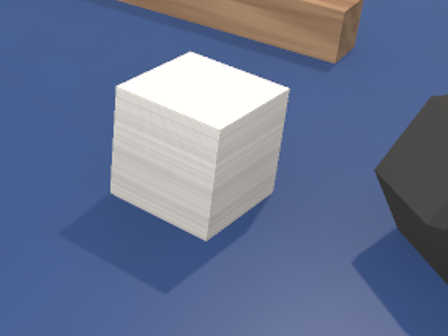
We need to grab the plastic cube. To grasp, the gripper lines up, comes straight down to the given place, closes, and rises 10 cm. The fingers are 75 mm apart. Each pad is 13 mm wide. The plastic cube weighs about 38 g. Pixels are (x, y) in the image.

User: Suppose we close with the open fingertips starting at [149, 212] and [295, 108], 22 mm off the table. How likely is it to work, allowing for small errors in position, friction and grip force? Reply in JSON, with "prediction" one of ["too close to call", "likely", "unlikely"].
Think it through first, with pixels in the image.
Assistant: Way in: clear.
The fingers overlap it by 13 mm from their tips.
Width at the pads: 35 mm
Once gripped, the pads press on it head-on.
Weight: about 38 g
Center of mass: [198, 141], 15 mm horizontally from the middle of where it's gripped
The pads can hold that.
Answer: {"prediction": "likely"}
